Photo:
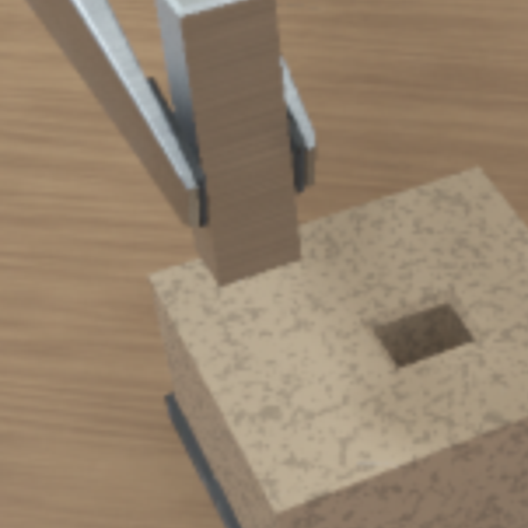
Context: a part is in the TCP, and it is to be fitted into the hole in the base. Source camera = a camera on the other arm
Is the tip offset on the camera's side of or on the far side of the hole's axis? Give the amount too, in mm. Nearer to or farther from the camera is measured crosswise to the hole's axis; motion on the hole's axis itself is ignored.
9.5 mm to the camera's side

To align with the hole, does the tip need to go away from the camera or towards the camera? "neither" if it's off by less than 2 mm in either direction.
away

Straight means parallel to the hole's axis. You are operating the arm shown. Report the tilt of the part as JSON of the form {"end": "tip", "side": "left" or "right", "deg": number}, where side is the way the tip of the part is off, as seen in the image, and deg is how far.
{"end": "tip", "side": "left", "deg": 2}

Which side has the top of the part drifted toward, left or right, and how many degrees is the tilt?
Right, 2°
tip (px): (248, 257)
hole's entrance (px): (423, 328)
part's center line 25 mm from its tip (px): (233, 141)
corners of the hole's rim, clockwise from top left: (371, 322), (448, 295), (475, 334), (397, 362)
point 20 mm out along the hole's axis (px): (417, 248)
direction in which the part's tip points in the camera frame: [-0.03, 0.71, 0.70]
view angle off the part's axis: 49°
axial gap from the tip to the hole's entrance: 30.6 mm
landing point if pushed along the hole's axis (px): (269, 382)
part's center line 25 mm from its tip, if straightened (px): (229, 141)
